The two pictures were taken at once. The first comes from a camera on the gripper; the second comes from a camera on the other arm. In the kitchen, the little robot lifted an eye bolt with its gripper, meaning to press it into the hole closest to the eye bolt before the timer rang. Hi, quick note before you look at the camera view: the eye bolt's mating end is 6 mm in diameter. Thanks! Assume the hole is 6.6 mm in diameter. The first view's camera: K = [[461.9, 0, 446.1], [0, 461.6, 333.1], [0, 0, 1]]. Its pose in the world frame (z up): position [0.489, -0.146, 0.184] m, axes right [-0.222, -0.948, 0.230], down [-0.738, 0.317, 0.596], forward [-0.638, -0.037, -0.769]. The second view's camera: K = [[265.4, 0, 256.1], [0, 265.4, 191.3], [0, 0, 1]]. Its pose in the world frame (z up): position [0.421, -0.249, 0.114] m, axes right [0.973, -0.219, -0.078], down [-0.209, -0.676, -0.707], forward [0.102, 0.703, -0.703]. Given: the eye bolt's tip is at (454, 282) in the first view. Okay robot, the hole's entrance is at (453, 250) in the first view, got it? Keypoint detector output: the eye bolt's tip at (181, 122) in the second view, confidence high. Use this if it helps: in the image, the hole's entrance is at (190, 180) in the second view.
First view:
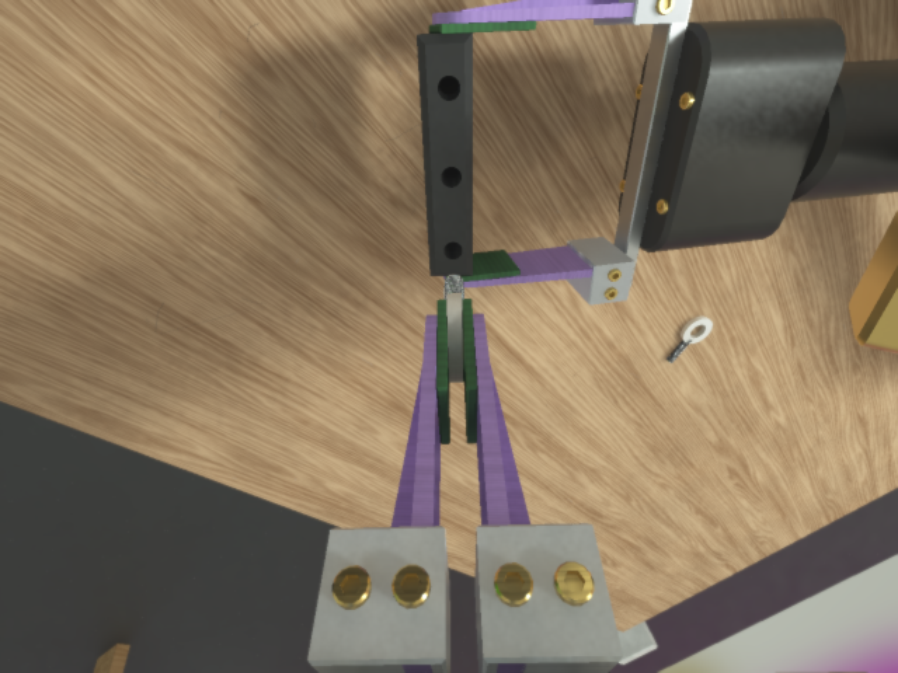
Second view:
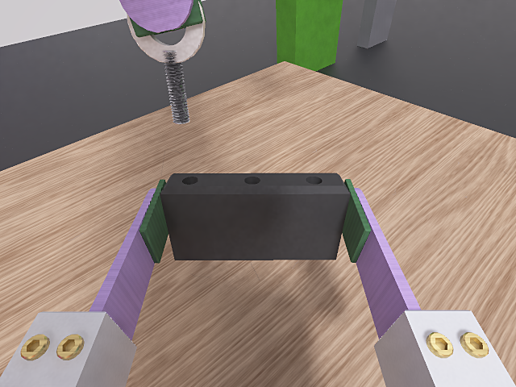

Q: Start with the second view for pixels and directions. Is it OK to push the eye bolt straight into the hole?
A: Yes. It's lined up and straight, so guide it straight in.
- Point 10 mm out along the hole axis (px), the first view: (453, 262)
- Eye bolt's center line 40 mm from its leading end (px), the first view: (456, 360)
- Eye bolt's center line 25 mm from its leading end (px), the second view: (169, 42)
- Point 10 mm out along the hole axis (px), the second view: (187, 158)
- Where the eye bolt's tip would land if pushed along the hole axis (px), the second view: (190, 180)
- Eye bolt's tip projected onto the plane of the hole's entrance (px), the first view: (453, 250)

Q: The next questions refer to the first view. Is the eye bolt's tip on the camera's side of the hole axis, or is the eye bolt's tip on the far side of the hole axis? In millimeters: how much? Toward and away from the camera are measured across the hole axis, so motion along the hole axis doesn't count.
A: 0.0 mm
